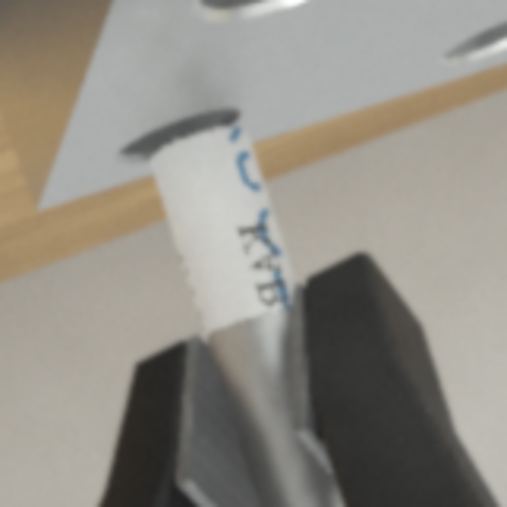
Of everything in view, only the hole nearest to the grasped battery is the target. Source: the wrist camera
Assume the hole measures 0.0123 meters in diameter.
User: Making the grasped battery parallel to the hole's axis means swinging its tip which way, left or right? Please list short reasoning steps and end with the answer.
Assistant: Tip at (197, 143)
30 mm back along its center line: (285, 417)
If it were straight, that would be at (301, 412)
The difference has a component of 16.5 px left
At about 9.73 px/mm, that's 16.5 / 9.73 = 1.7 mm
Its tail end leans asin(1.7 / 30) = 3° that way, so its tip points right
Final answer: Left
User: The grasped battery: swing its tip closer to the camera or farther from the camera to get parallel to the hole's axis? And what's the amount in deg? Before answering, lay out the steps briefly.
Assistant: If it were straight, the grasped battery would be seen about 78° from end-on
It's seen about 76° from end-on
Its tail end leans 78 - 76 = 2° closer to the camera, so its tip points farther from the camera
Final answer: Closer, 2°
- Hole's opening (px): (178, 137)
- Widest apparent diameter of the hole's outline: 121 px
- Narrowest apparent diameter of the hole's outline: 26 px
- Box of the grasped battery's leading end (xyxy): [151, 124, 243, 161]
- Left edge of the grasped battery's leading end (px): (151, 158)
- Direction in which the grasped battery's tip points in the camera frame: [-0.31, -0.95, 0.09]
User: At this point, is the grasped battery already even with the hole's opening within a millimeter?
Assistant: Yes
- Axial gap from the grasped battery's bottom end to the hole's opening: 0.5 mm
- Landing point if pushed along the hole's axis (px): (195, 139)
